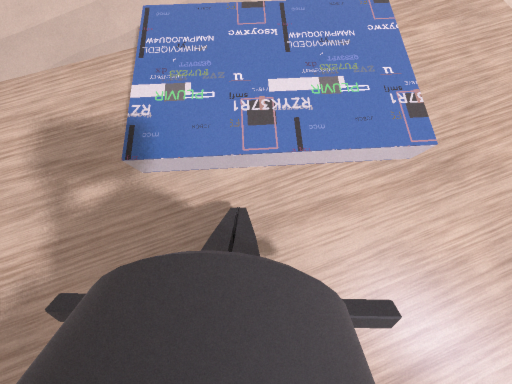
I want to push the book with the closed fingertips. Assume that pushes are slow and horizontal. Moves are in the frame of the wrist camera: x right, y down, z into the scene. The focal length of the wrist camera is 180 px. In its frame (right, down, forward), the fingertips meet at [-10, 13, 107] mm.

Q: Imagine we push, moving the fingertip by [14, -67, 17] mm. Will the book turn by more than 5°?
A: No.

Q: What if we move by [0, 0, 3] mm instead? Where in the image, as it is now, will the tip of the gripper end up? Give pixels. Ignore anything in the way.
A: [239, 212]
